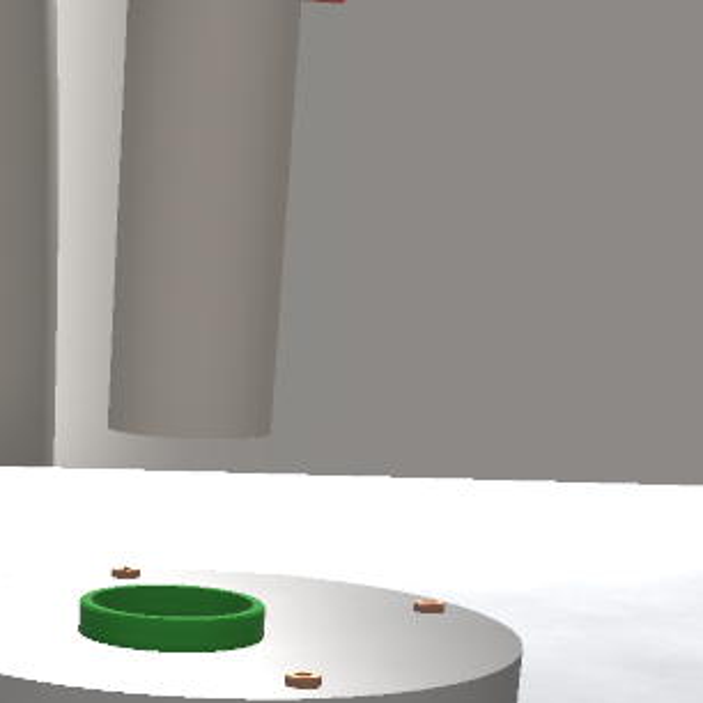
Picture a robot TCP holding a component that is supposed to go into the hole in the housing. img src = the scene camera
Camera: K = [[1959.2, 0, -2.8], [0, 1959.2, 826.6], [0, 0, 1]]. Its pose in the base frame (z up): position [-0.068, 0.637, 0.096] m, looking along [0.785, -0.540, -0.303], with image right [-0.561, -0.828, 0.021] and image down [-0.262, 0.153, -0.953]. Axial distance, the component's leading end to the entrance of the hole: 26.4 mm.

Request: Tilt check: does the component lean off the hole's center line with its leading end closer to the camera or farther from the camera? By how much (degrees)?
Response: 0 deg

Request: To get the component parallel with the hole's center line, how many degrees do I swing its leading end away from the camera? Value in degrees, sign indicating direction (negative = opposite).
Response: 0

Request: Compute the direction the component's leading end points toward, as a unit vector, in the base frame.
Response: [0.00, 0.01, -1.00]

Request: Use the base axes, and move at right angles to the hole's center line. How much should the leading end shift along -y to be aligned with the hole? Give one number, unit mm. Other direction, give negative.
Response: -1

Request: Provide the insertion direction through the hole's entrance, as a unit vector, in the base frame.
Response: [0.00, 0.00, -1.00]

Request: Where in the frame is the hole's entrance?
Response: [172, 600]

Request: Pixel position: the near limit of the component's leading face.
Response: [188, 438]

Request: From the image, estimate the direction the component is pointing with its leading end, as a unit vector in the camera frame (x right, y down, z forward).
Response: [-0.03, 0.95, 0.30]

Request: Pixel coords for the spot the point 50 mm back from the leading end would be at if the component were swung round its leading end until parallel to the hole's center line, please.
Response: [206, 81]

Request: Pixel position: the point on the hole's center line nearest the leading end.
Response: [180, 430]

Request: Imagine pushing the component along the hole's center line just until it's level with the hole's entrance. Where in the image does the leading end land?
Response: [180, 600]
